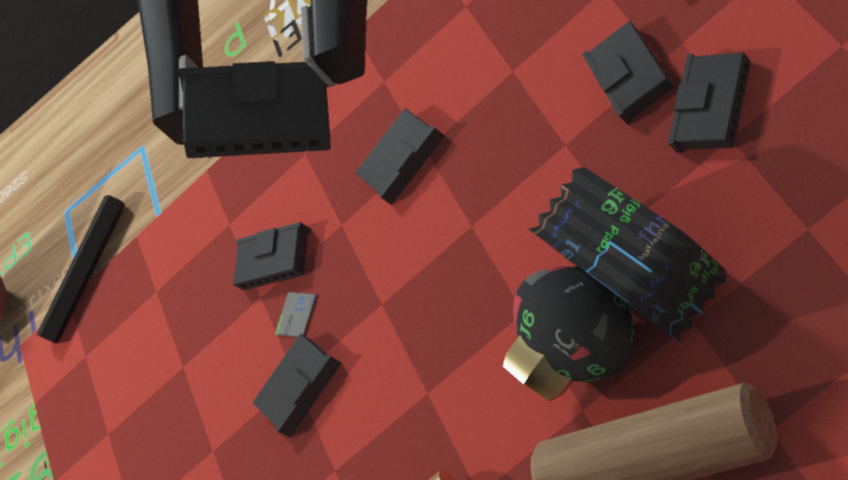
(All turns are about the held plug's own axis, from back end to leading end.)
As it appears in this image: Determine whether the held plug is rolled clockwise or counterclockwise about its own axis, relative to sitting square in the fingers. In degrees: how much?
Clockwise, 27.5°
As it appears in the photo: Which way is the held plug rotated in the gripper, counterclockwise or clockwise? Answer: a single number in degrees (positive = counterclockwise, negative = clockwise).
-27.5
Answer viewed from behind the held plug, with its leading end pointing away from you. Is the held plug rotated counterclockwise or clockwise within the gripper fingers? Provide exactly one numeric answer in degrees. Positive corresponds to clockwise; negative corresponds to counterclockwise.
-27.5
